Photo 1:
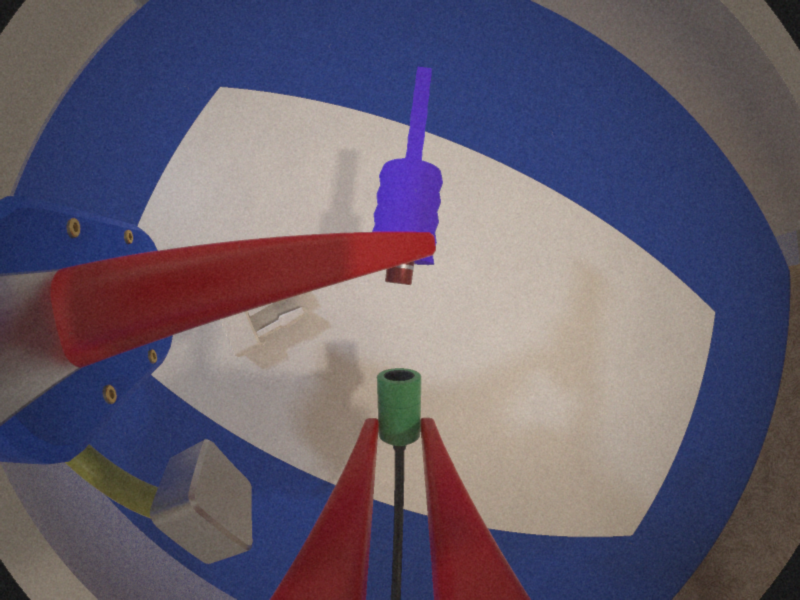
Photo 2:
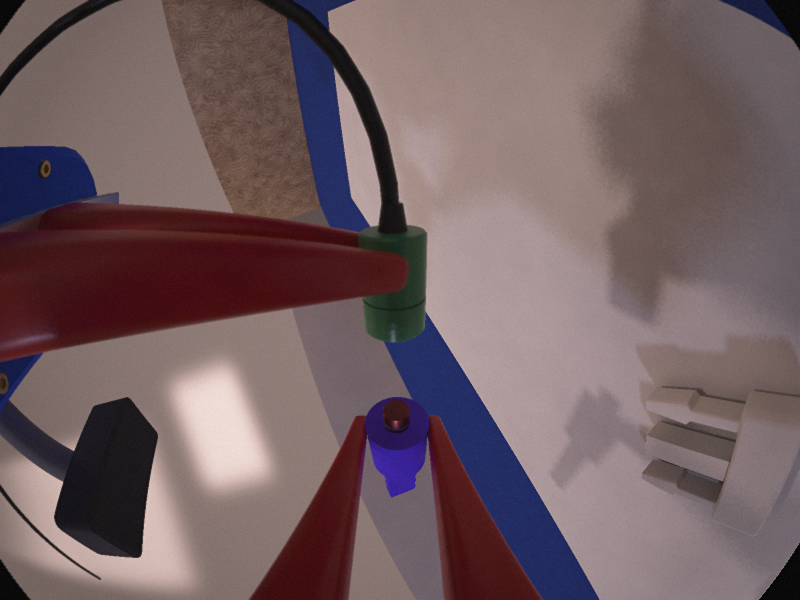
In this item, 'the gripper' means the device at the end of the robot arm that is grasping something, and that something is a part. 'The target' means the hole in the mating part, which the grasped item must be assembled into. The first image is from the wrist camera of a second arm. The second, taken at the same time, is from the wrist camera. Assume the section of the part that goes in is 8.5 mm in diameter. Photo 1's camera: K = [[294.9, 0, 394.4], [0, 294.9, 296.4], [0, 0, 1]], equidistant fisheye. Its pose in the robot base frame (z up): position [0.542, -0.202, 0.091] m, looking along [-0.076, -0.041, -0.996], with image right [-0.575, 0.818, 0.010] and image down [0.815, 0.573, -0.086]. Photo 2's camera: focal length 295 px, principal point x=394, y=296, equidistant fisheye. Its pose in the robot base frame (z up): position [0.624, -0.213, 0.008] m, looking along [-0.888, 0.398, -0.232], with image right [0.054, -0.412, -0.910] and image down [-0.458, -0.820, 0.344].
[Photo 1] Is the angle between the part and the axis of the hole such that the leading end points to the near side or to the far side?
near side
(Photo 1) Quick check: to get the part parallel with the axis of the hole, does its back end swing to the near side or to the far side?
near side
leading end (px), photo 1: x=398, y=283
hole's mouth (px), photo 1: x=399, y=375
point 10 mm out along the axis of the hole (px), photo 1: x=398, y=346
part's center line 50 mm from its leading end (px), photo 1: x=415, y=139
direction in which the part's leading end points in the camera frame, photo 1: [-0.12, 0.99, 0.03]
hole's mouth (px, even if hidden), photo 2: x=394, y=326
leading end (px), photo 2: x=396, y=409
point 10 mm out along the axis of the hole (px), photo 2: x=395, y=358
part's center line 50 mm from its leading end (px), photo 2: x=399, y=469
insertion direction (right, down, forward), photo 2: [-0.02, -0.90, -0.43]
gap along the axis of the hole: 30.4 mm
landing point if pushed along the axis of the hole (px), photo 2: x=394, y=326
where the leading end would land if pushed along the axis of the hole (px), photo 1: x=398, y=375
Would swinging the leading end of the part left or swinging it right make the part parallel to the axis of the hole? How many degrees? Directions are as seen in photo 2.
right, 1°
